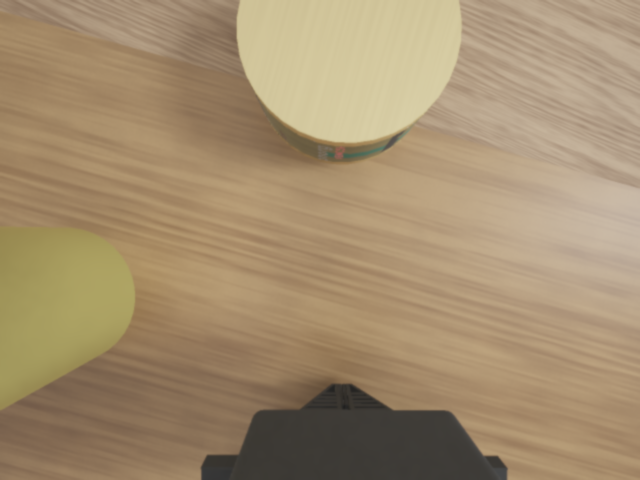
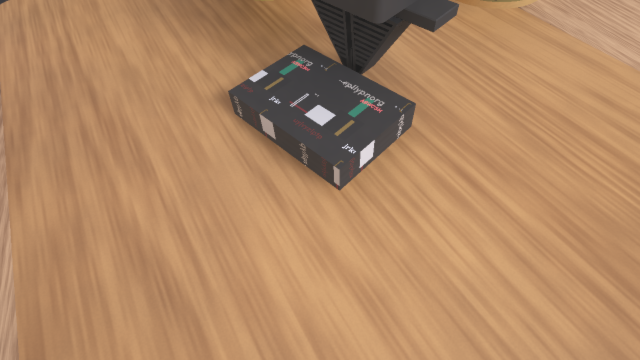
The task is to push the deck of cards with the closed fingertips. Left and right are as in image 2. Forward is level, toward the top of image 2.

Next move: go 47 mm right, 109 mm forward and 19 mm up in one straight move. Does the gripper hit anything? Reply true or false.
false
